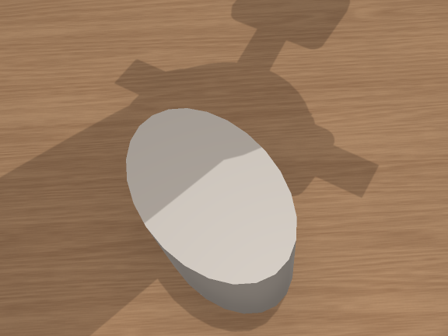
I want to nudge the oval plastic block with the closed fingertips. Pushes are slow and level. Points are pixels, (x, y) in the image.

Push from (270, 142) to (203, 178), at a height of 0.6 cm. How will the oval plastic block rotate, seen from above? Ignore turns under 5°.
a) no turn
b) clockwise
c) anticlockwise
c
